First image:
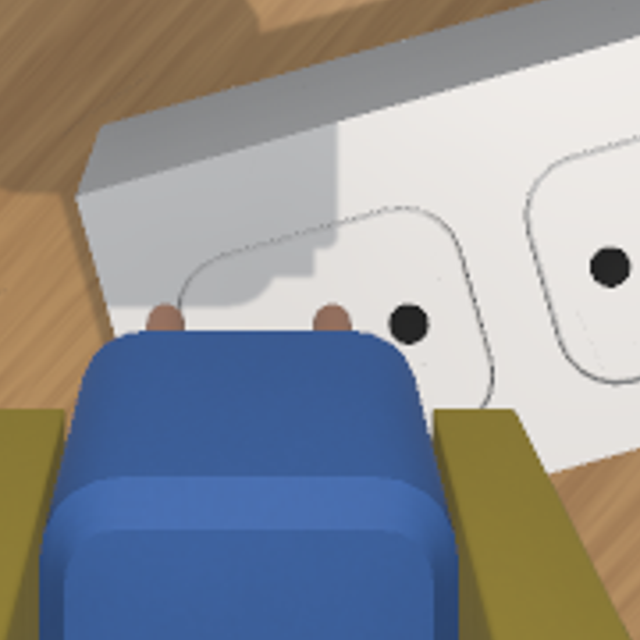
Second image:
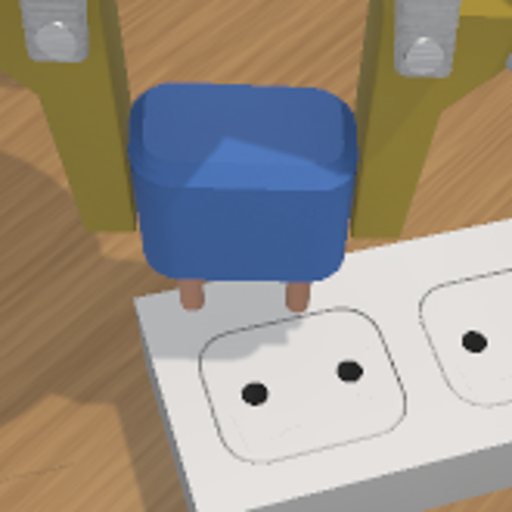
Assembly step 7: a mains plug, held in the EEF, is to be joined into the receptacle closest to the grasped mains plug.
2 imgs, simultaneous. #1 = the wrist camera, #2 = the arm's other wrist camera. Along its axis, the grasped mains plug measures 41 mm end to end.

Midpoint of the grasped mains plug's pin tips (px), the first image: [248, 320]
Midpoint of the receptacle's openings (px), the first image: [335, 345]
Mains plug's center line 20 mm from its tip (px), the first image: [248, 440]
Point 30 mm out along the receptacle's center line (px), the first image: [361, 529]
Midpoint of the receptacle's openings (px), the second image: [302, 382]
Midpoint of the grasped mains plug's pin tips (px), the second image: [245, 303]
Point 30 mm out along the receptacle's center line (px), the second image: [312, 279]
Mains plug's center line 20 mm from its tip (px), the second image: [244, 226]
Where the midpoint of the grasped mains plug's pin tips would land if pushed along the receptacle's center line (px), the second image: [245, 340]
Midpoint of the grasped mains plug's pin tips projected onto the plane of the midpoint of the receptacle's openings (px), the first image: [248, 269]
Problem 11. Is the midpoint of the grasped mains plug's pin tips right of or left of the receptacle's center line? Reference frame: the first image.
Left
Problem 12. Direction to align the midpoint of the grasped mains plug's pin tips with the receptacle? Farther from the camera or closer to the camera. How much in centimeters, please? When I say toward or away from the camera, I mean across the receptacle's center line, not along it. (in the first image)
1.0 cm farther
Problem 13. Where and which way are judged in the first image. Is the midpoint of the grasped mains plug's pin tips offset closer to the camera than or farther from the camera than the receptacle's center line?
Closer
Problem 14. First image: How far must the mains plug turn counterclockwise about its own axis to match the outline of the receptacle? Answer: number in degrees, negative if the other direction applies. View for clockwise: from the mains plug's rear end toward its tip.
15.9
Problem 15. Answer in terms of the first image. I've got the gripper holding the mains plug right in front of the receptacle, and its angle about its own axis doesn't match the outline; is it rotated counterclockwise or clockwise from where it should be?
It's rotated 15.9° clockwise from where it should be.
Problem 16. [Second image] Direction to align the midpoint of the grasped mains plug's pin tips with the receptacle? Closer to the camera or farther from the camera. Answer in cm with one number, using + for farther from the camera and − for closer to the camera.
-0.9
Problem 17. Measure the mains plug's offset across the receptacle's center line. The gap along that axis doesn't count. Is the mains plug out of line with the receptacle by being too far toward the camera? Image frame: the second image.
No
